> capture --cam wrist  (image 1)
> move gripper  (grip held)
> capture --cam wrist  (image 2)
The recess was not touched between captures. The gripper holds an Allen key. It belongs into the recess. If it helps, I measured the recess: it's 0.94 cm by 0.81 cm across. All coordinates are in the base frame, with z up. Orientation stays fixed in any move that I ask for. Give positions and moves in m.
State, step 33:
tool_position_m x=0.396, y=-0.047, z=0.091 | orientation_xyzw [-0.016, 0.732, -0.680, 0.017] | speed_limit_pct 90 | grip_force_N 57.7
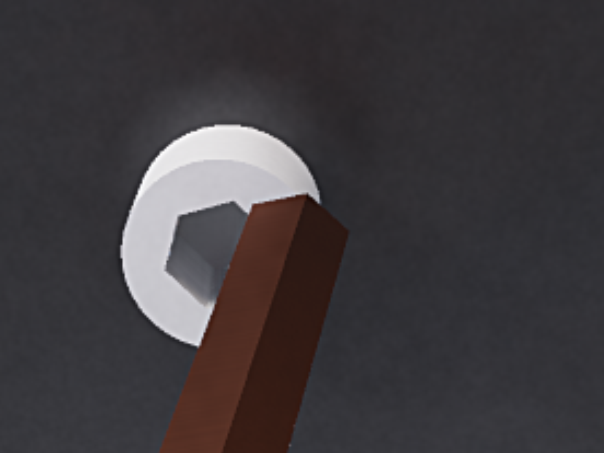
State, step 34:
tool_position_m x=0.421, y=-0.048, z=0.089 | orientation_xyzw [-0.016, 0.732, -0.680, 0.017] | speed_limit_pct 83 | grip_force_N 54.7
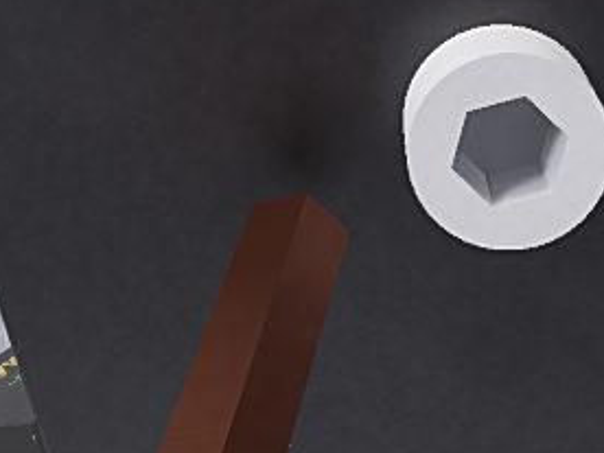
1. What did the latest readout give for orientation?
[-0.016, 0.732, -0.680, 0.017]
